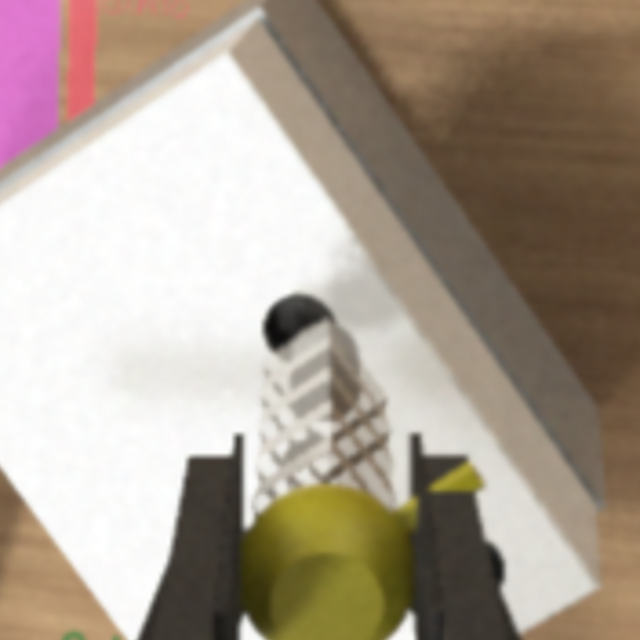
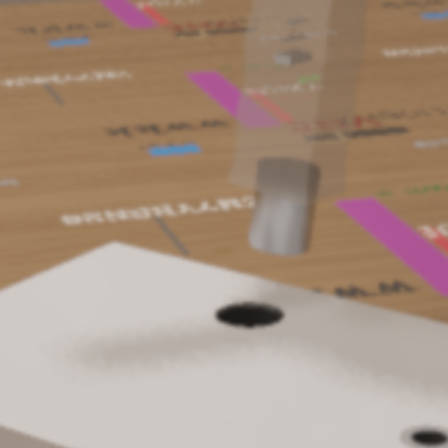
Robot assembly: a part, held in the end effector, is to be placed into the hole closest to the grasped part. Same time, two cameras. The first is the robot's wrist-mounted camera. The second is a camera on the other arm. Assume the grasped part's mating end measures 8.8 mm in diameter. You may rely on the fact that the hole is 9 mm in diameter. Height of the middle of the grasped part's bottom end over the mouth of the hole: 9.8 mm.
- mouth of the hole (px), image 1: (299, 329)
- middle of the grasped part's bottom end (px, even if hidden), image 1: (325, 354)
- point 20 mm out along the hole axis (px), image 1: (279, 381)
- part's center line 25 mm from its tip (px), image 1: (325, 433)
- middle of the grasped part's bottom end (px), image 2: (279, 245)
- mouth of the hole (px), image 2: (249, 314)
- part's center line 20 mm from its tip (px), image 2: (297, 105)
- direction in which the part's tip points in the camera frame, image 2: [-0.10, 0.93, 0.36]
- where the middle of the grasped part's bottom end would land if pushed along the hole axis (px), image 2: (278, 310)
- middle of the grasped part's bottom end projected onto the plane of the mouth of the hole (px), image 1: (332, 330)

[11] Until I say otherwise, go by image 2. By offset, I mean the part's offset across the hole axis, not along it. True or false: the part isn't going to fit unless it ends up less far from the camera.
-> True

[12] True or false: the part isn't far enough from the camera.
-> False

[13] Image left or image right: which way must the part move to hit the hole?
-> Image left

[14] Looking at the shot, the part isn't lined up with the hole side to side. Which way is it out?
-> Right
